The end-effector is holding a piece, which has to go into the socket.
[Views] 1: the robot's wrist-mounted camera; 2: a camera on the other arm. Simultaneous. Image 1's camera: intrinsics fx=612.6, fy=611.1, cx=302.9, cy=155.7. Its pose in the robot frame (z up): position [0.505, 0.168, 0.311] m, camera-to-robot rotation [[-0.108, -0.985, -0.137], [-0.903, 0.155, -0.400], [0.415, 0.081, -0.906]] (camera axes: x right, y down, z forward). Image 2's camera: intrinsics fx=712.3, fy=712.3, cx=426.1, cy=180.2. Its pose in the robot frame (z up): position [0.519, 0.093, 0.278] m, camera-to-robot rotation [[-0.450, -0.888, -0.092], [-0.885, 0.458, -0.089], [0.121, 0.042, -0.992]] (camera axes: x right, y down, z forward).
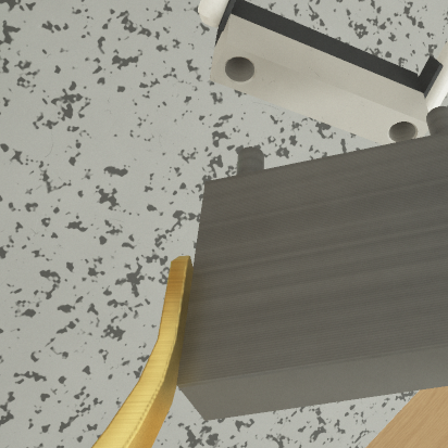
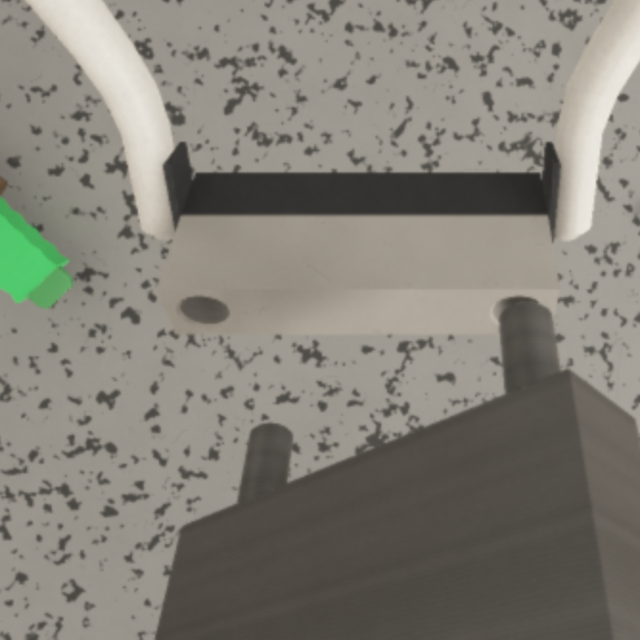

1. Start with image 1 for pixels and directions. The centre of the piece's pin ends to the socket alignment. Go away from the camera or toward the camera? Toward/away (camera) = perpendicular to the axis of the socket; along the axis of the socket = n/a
toward
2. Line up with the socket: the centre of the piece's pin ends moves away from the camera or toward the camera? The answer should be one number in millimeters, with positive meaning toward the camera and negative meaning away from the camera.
1.8
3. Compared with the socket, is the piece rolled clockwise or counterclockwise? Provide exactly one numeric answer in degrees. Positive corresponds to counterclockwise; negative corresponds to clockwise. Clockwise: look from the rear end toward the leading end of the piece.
40.4
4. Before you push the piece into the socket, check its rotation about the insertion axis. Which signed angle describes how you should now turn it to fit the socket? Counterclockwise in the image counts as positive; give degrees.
-40.4°
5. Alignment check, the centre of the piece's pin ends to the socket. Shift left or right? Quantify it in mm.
3.6 mm left
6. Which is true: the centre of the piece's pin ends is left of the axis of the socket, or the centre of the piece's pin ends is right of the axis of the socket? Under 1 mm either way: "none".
right
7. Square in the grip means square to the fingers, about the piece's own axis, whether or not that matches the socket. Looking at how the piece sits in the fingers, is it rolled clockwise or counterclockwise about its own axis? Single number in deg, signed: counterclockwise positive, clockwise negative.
12.8
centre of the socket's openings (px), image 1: (324, 103)
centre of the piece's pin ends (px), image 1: (343, 135)
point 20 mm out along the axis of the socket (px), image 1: (329, 157)
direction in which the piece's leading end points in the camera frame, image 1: [-0.02, -0.66, 0.75]
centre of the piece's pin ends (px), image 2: (385, 379)
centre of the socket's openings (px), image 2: (360, 312)
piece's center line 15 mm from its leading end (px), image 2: (379, 493)
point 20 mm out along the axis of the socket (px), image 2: (349, 446)
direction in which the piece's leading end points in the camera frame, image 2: [0.00, -0.70, 0.72]
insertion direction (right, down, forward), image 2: [0.00, -0.70, 0.72]
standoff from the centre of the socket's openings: 11.0 mm
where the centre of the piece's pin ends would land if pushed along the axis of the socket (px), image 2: (388, 310)
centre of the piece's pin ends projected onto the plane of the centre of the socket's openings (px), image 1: (340, 107)
